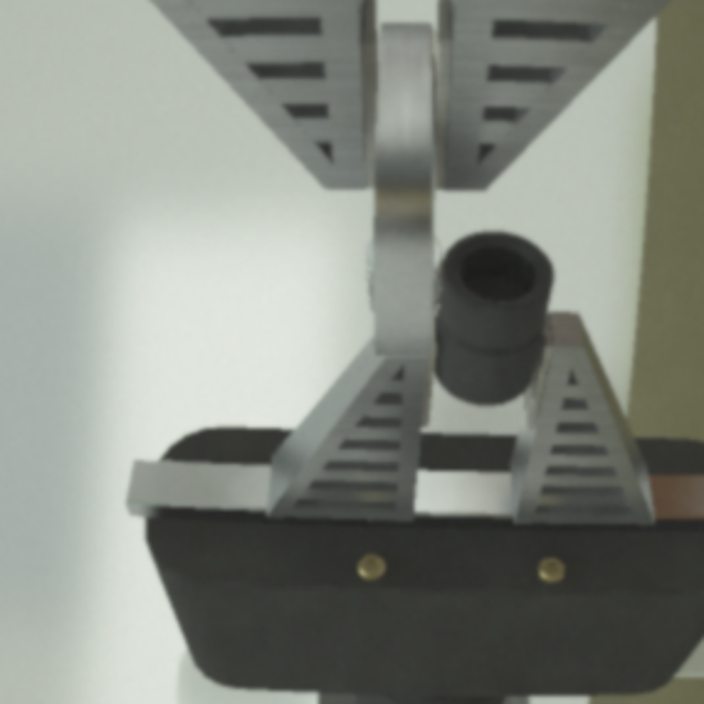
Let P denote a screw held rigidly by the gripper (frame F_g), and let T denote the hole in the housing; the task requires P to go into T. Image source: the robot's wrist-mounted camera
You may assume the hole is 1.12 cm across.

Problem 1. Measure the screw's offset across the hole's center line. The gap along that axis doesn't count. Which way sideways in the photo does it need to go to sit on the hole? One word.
right
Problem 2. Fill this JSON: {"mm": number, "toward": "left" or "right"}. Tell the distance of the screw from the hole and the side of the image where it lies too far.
{"mm": 12.7, "toward": "left"}
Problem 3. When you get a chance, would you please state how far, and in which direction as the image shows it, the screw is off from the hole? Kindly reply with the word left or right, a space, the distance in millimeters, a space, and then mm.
left 12.7 mm
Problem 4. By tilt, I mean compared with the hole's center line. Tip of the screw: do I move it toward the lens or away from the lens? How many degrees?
Toward the lens, 10°
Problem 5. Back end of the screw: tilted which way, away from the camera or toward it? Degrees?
Toward the camera, 10°
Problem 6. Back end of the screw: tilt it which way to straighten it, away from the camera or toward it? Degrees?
Away from the camera, 10°
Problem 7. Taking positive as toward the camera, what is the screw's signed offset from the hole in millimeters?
+8.6 mm
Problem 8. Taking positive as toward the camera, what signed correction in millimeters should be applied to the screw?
-8.6 mm
